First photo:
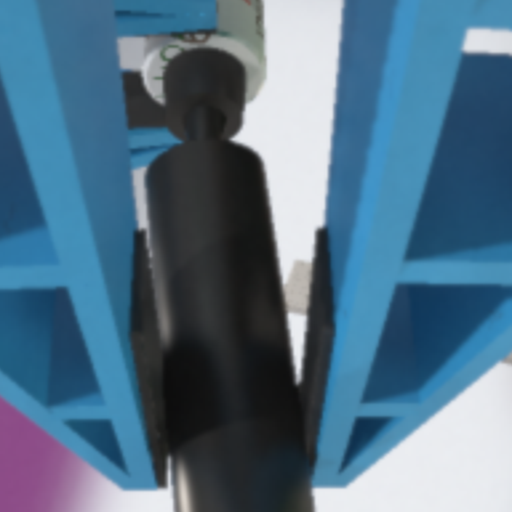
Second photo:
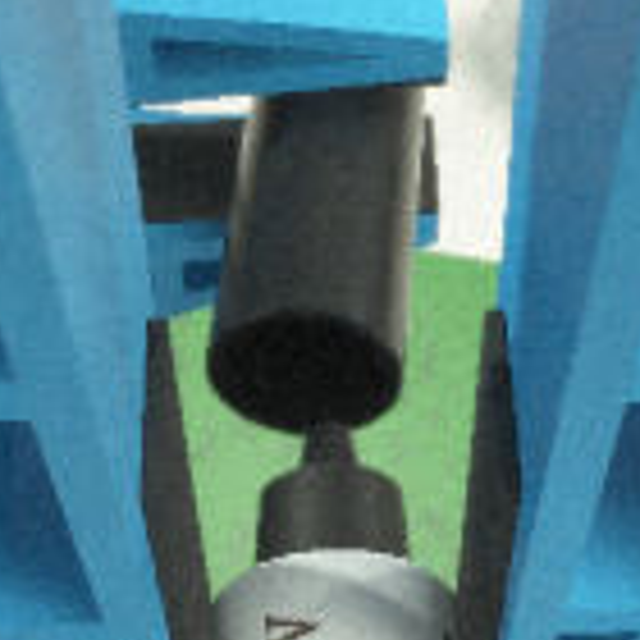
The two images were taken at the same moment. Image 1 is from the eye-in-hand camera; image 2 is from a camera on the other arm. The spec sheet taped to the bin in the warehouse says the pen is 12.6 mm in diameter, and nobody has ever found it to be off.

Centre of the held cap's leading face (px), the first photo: [204, 173]
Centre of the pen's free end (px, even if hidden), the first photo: [204, 151]
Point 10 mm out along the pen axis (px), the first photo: [203, 206]
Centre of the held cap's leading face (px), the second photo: [303, 377]
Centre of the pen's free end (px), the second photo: [329, 434]
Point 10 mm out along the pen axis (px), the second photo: [326, 333]
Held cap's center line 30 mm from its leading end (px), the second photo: [333, 134]
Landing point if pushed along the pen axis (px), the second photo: [304, 436]
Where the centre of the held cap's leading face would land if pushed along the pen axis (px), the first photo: [204, 142]
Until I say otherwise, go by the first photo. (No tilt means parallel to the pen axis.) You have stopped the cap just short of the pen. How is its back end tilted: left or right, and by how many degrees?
Right, 6°
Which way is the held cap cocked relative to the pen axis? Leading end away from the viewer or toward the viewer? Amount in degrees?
Toward, 6°
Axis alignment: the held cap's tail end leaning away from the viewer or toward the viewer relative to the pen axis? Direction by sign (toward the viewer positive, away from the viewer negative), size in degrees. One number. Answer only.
-6
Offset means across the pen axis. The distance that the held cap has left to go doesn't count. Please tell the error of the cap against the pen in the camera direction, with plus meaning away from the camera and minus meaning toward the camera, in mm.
-1.9 mm
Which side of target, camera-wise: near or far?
Near.
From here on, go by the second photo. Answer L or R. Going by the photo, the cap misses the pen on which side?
L
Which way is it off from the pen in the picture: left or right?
Left
